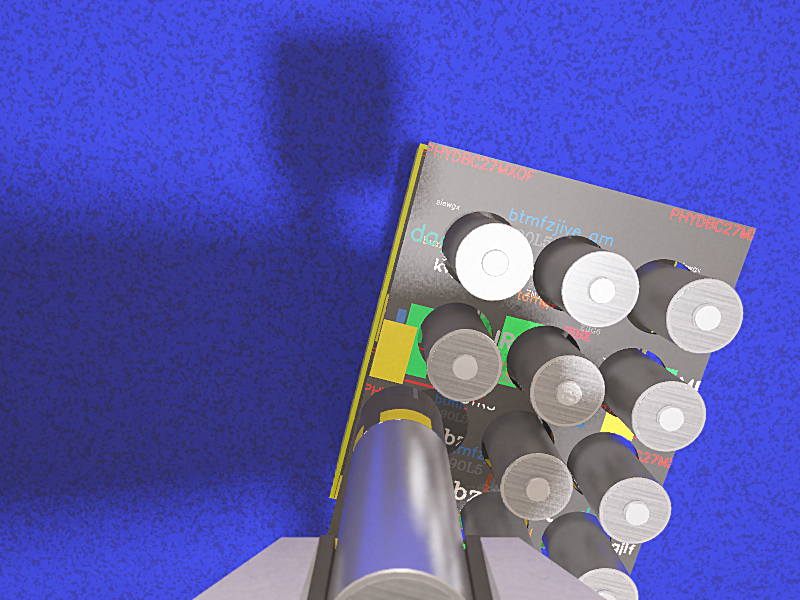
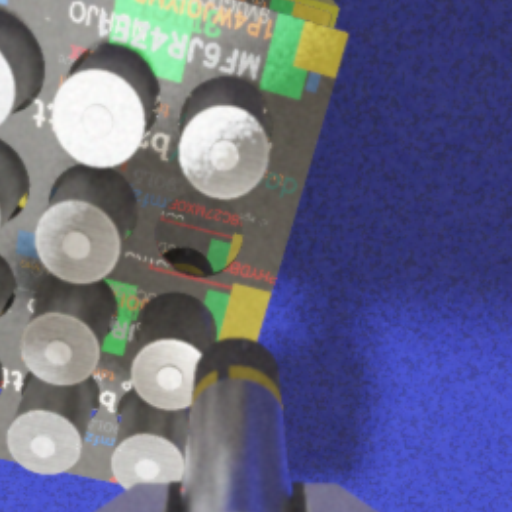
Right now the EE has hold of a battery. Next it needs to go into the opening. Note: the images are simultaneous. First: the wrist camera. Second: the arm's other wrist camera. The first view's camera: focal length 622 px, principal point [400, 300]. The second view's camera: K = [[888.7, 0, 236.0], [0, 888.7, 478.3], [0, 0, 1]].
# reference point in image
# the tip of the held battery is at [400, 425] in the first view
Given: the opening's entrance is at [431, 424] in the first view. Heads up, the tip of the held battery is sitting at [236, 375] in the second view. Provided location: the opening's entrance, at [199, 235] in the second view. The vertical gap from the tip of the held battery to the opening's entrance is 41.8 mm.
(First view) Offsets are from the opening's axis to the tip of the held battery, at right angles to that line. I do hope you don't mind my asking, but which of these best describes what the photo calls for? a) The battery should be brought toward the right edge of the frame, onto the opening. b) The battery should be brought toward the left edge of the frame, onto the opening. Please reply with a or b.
a
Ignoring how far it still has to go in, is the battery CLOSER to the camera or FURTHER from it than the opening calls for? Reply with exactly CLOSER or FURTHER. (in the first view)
CLOSER
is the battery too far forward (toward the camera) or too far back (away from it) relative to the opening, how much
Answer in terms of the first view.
too far forward, 17 mm
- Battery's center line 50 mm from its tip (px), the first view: [400, 563]
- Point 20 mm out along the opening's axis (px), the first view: [435, 454]
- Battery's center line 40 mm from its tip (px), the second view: [236, 477]
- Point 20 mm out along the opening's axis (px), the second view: [196, 264]
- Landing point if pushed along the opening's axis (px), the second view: [236, 300]
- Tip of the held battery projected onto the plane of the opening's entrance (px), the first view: [400, 368]
